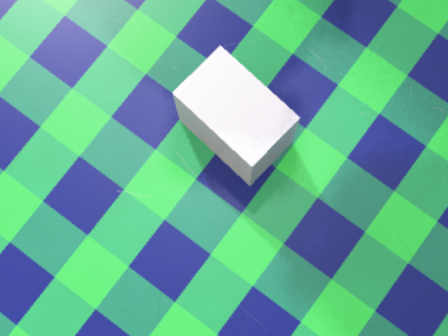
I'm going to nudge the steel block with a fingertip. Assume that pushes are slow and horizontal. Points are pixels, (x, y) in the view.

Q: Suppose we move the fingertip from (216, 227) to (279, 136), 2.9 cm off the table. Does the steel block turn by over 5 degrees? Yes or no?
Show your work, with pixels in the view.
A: In the view, it goes mostly up.
The center of mass is at (235, 119). Projected to the push's height, it's at (235, 111).
The push's line passes right of the center of mass.
Pushing up, right of the center of mass, turns it counterclockwise.
Answer: Yes
